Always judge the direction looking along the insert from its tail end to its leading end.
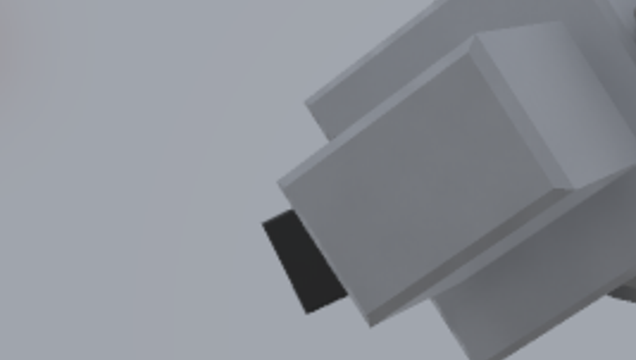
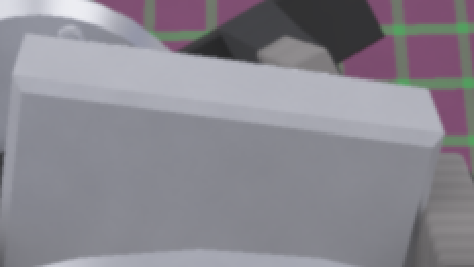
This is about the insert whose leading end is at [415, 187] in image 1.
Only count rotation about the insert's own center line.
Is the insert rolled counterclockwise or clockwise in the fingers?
clockwise
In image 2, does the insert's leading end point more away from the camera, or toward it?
away
